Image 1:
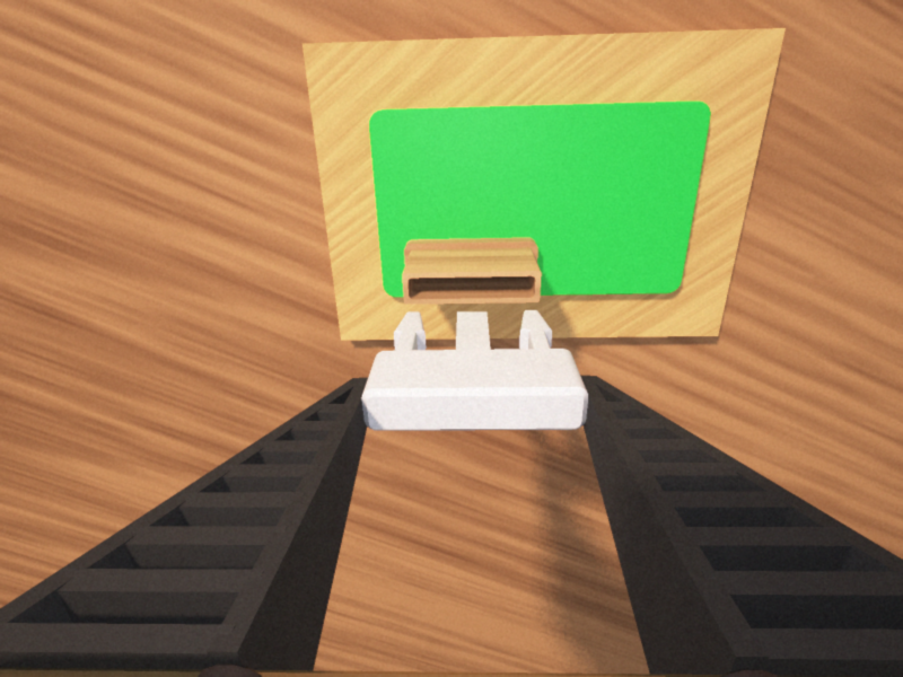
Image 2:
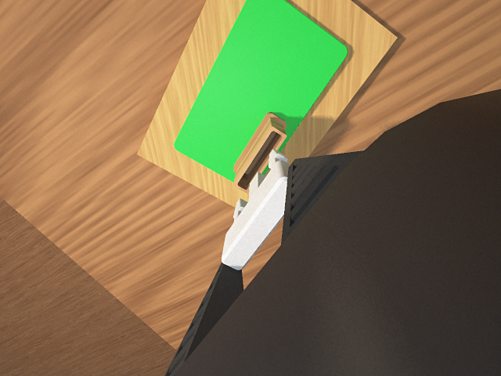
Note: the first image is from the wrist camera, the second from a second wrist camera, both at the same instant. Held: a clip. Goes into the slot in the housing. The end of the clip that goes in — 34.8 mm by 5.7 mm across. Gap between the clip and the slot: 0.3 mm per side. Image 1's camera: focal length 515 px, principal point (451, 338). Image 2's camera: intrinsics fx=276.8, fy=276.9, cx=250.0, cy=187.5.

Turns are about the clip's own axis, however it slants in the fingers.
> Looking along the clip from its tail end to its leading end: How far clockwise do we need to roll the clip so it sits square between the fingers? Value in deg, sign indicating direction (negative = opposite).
0
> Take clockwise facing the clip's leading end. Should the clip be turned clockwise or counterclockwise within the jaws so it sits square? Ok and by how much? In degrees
0 degrees
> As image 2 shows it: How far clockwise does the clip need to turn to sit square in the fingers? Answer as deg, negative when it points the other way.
0
